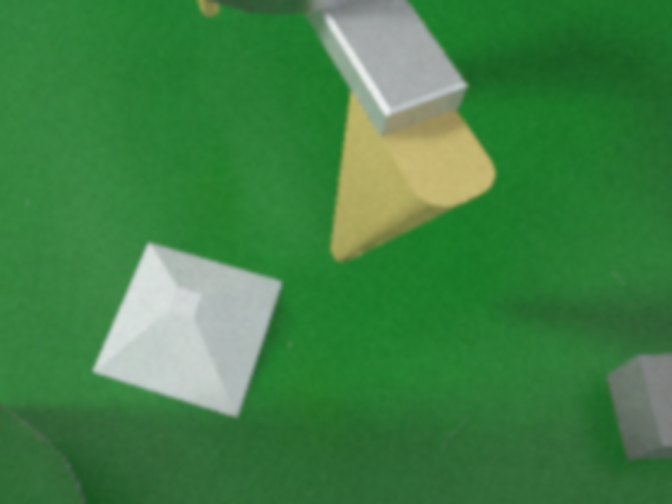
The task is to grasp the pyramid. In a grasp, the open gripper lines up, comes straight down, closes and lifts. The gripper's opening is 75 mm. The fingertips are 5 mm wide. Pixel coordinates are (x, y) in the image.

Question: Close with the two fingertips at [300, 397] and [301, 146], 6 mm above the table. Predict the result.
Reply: The fingers miss it, and close on air.
